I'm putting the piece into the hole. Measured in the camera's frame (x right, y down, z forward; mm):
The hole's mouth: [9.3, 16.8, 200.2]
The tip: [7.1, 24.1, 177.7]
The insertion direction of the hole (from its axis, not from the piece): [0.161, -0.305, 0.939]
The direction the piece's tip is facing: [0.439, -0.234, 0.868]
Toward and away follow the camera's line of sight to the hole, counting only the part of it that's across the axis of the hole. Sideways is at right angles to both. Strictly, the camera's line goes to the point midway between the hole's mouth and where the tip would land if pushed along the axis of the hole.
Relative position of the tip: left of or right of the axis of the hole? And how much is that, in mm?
1.5 mm right

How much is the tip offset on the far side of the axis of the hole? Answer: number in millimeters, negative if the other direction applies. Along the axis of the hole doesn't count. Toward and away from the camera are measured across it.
-0.4

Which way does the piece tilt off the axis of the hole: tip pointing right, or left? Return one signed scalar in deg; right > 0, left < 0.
17
